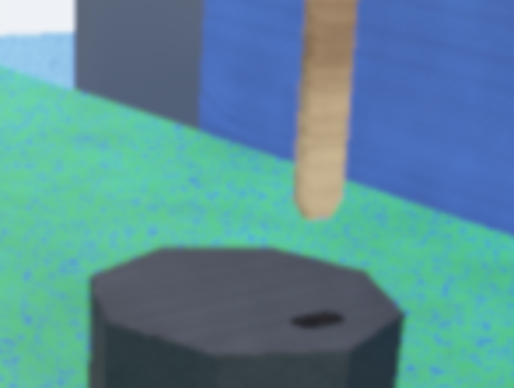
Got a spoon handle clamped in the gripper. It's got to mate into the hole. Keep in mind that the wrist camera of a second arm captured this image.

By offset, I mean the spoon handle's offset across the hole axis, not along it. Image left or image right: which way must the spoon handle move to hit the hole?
Image right

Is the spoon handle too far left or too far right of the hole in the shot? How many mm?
Left, 2 mm
